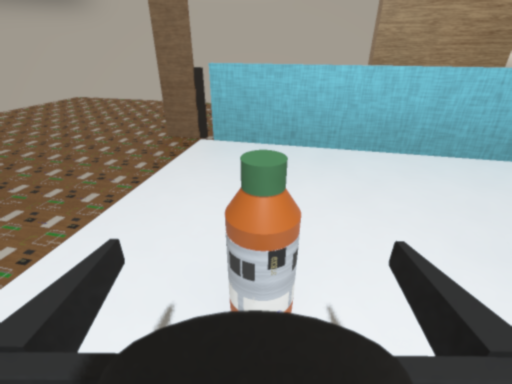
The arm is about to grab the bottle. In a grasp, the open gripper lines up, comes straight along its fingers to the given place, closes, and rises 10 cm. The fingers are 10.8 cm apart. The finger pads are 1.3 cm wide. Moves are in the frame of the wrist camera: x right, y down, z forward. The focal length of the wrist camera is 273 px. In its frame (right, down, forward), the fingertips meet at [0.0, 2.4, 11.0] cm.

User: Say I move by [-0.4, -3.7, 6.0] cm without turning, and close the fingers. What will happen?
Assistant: It's held firmly, and lifts cleanly.

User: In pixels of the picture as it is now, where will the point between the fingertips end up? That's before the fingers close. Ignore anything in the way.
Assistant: [249, 170]

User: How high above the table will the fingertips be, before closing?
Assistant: 11.3 cm

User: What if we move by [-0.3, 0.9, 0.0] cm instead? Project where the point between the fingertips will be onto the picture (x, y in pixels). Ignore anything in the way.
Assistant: [249, 274]

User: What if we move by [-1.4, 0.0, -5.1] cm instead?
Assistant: [192, 301]

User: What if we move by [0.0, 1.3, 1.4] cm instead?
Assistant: [256, 272]
